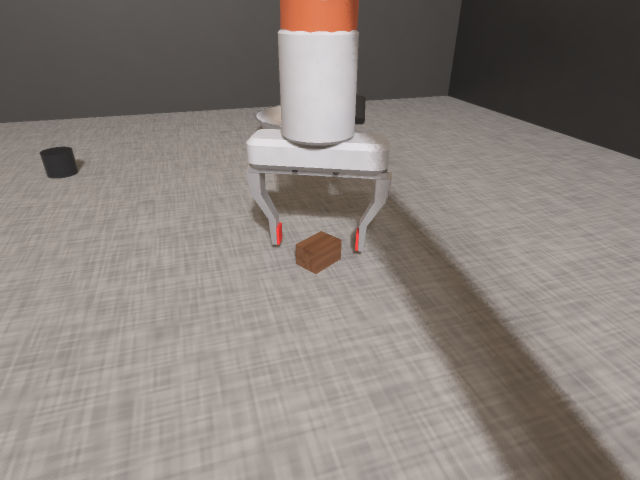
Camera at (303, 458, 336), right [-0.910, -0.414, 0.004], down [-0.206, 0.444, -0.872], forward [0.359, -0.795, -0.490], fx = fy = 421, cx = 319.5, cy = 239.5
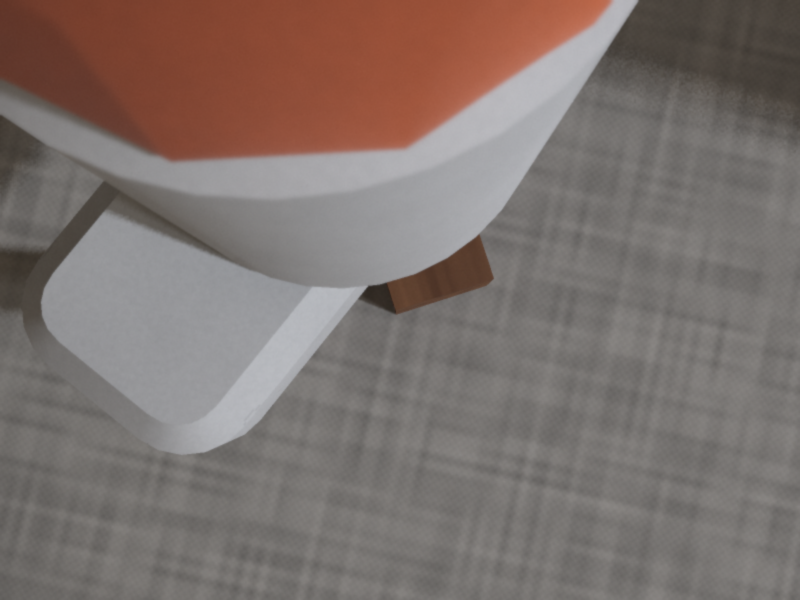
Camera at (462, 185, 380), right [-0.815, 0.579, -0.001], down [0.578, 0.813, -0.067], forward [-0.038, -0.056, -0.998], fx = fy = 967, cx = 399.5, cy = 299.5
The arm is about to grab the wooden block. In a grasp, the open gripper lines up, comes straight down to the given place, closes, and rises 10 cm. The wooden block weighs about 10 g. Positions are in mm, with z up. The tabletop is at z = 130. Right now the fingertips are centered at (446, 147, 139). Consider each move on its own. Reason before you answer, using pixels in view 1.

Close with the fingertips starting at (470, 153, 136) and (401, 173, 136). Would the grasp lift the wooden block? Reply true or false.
Open fingertips: (292, 244) and (352, 271)
Their height above the table: 6 mm
Way in: clear.
The fingers overlap it by 14 mm from their tips.
Width at the pads: 24 mm
Once gripped, the pads press on it head-on.
Weight: about 10 g
Center of mass: (318, 251), 1 mm horizontally from the middle of where it's gripped
The pads can hold that.
Answer: true

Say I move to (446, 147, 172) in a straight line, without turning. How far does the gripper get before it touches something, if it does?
Path of the gripper's tip: (317, 244) to (318, 212)
Height above the table: 9 mm to 42 mm
Nothing is in the way.
Answer: All the way

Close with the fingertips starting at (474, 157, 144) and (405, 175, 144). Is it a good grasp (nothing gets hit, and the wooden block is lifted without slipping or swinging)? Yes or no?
Open fingertips: (286, 238) and (348, 264)
Their height above the table: 14 mm
Way in: clear.
The fingers overlap it by 6 mm from their tips.
Width at the pads: 24 mm
Once gripped, the pads press on it head-on.
Weight: about 10 g
Center of mass: (318, 251), 5 mm horizontally from the middle of where it's gripped
The pads can hold that.
Answer: Yes
